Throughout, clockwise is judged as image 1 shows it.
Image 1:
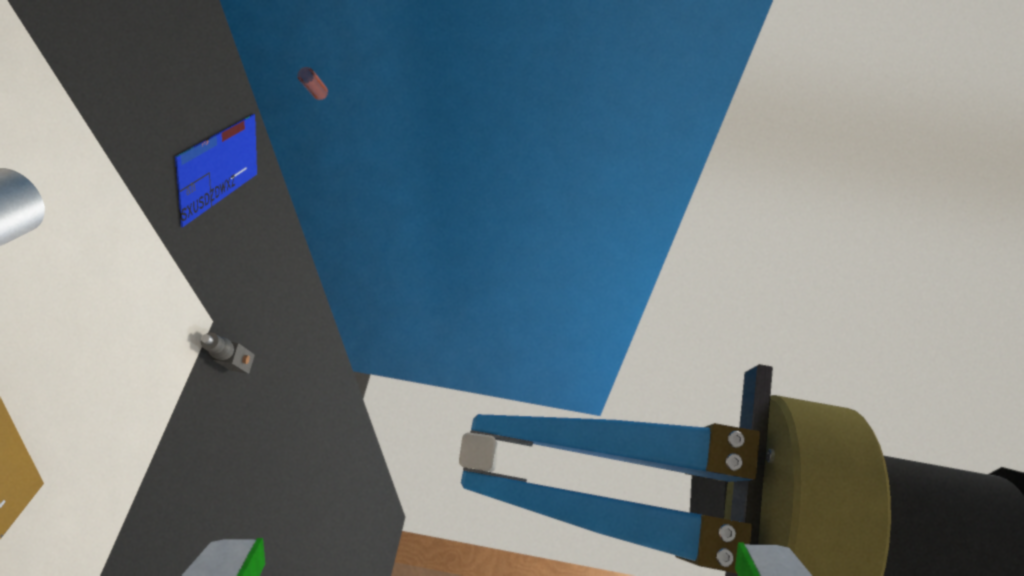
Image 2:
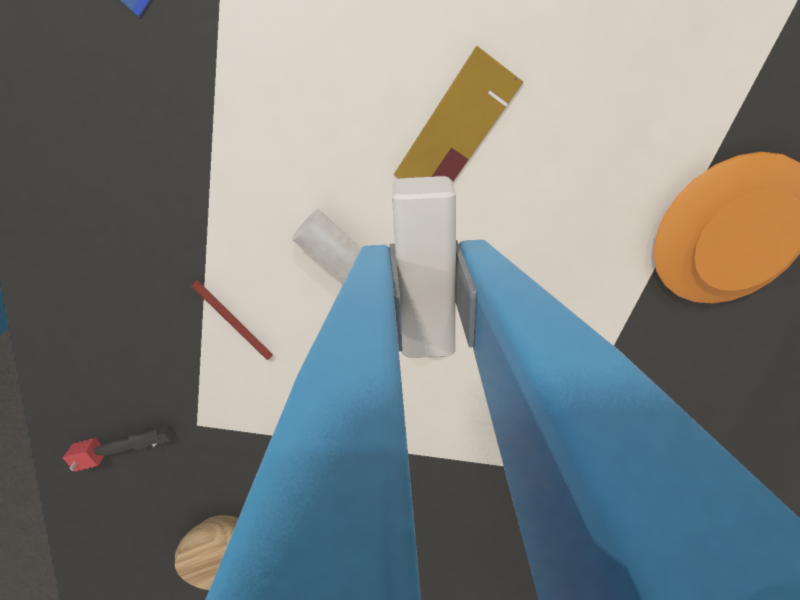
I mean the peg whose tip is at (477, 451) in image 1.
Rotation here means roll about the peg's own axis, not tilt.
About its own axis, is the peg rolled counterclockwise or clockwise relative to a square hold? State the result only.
counterclockwise
